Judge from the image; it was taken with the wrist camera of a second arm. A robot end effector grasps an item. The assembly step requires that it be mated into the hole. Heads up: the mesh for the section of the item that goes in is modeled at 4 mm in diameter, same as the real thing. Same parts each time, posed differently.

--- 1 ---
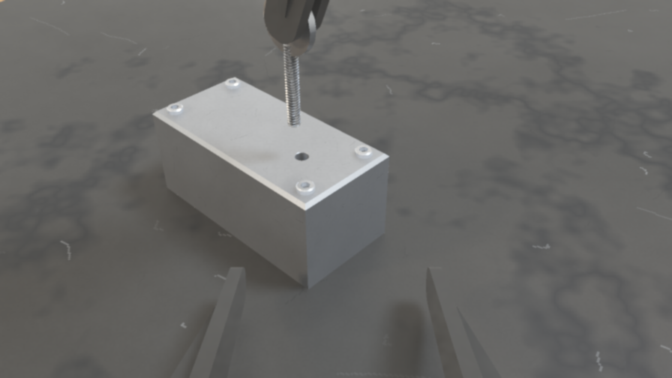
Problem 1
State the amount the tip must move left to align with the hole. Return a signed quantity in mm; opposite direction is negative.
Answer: -2

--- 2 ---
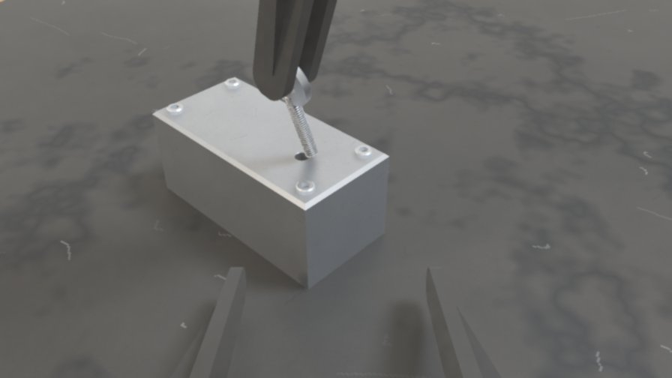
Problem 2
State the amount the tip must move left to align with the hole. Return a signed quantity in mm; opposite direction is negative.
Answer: 3

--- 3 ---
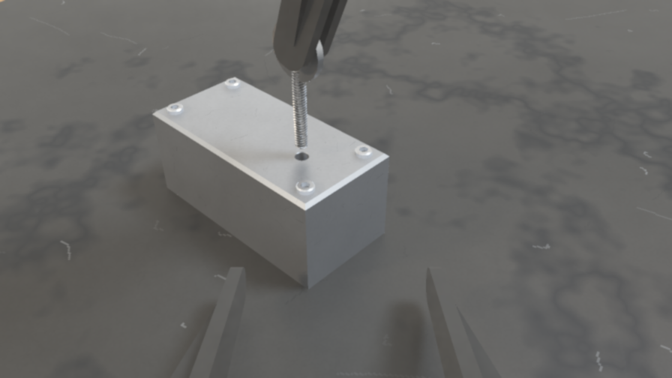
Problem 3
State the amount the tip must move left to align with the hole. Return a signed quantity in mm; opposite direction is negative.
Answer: 0

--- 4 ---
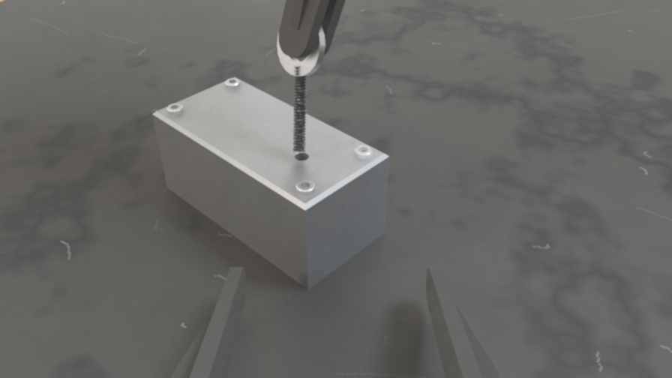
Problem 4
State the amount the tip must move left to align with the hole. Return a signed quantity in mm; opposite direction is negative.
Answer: -1

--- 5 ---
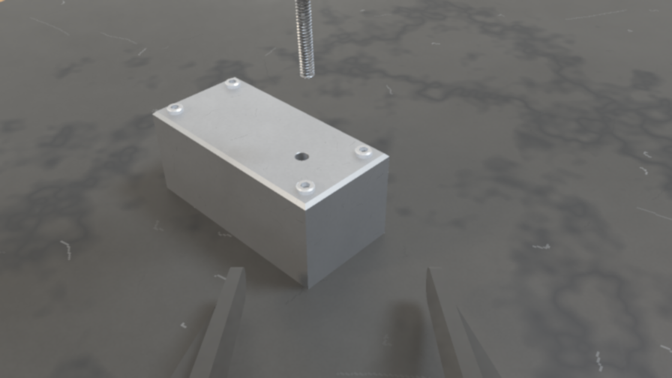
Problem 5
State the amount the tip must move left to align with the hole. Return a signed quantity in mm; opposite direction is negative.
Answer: 2

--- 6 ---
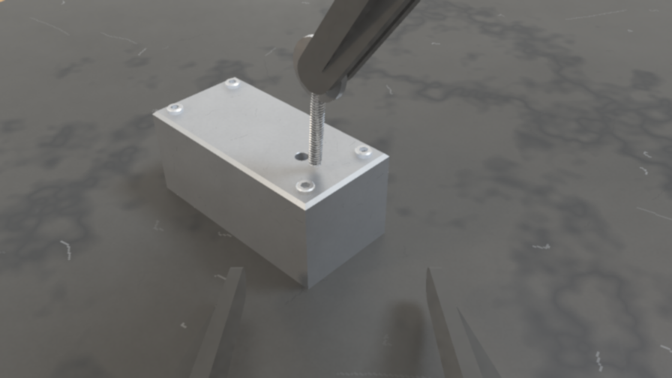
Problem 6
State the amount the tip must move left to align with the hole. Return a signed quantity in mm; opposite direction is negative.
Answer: 4

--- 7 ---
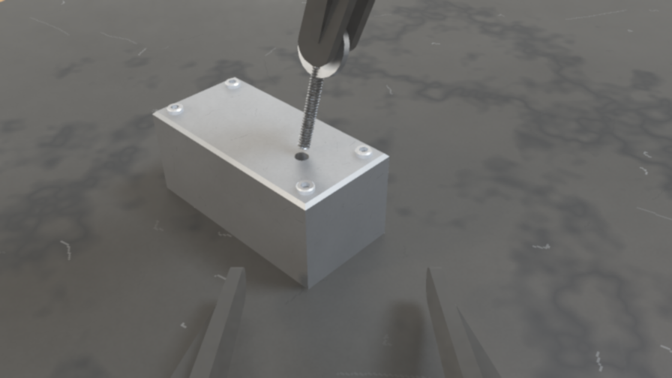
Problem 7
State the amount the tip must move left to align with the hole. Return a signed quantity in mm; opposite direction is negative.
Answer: 1

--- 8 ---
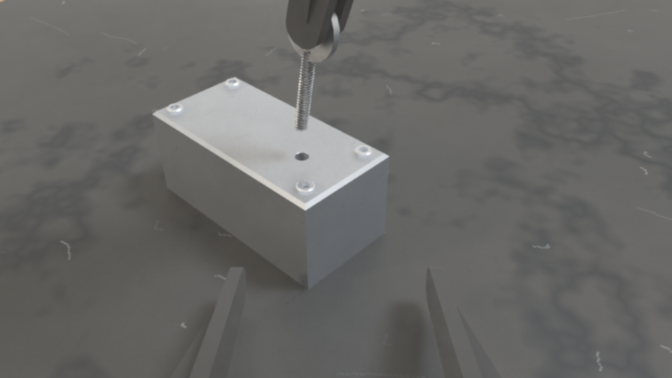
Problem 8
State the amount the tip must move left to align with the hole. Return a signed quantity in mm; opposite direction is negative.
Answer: 0
